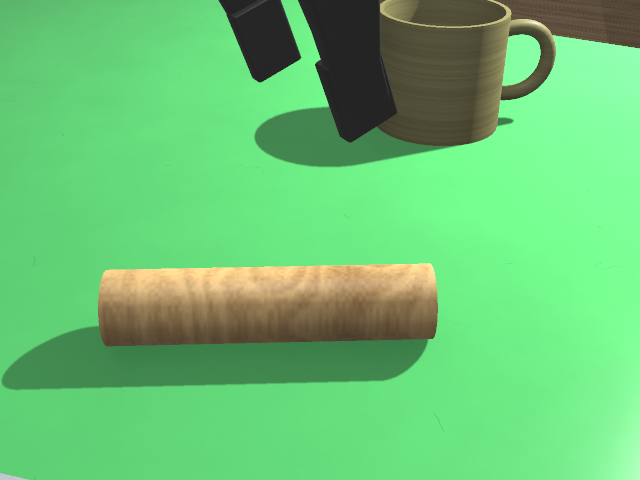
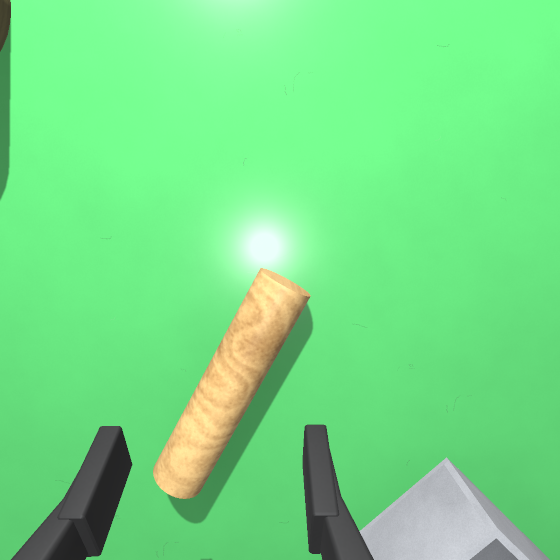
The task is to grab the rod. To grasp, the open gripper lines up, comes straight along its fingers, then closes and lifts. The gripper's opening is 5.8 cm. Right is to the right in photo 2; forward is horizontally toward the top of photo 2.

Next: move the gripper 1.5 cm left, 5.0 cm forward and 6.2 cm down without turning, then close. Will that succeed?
No

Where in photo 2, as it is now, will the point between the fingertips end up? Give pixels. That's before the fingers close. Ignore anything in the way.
[199, 269]

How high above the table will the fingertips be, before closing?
4.4 cm
